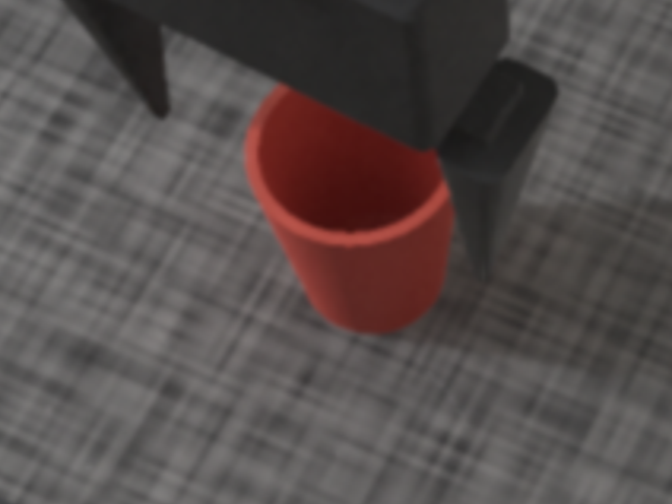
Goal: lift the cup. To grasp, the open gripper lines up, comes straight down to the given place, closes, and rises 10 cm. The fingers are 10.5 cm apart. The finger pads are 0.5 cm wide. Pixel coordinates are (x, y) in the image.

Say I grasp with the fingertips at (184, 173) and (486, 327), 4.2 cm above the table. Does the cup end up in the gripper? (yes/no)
yes
